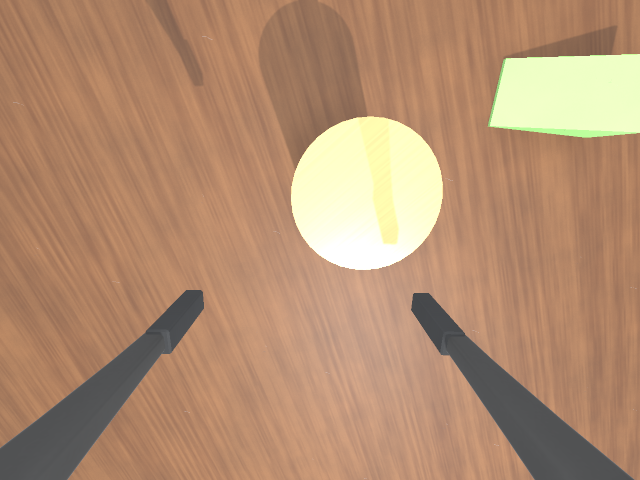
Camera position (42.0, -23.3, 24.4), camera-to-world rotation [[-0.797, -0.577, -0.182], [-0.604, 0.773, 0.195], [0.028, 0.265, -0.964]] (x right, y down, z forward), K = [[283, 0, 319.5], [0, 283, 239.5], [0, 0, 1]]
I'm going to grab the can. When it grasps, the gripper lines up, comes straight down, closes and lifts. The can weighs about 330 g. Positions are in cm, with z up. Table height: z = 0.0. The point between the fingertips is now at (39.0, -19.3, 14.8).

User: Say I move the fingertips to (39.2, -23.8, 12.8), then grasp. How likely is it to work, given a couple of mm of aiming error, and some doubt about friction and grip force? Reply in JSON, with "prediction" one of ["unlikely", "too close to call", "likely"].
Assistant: {"prediction": "unlikely"}

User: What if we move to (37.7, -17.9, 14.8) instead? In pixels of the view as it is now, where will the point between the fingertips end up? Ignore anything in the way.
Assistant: (315, 342)

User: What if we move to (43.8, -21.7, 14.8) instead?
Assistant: (238, 167)

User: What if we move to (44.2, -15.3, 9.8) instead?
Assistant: (189, 258)

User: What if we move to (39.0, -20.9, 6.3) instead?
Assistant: (324, 221)

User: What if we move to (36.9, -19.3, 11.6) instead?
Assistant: (344, 293)

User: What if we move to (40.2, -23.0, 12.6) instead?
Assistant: (341, 195)

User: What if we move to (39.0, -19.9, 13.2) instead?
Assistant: (318, 271)

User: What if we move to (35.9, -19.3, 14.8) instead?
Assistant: (373, 343)
